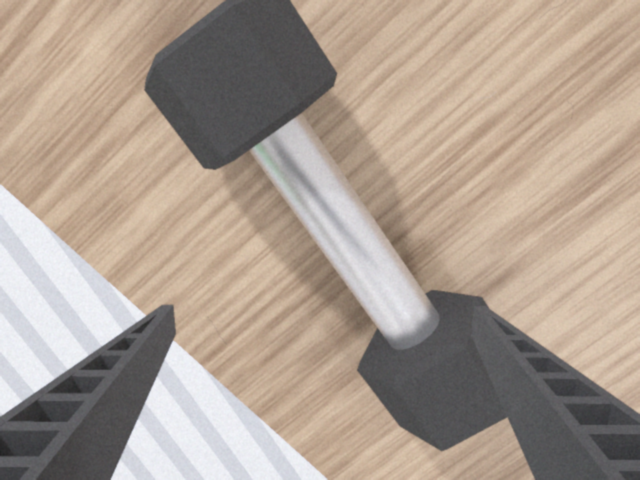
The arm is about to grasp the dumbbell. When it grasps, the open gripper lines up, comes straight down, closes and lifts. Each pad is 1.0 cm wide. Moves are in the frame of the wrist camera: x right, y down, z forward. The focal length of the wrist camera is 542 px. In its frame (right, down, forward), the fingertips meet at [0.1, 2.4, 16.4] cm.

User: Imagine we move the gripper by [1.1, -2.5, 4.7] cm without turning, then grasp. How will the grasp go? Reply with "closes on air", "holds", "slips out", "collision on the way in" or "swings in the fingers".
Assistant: slips out

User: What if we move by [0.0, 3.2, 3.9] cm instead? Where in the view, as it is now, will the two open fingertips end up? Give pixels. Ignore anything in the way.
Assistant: [202, 389] and [443, 390]

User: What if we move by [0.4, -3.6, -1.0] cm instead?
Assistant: [179, 196] and [497, 197]

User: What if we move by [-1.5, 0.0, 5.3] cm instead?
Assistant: [172, 298] and [397, 299]

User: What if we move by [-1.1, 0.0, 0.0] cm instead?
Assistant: [137, 319] and [435, 320]
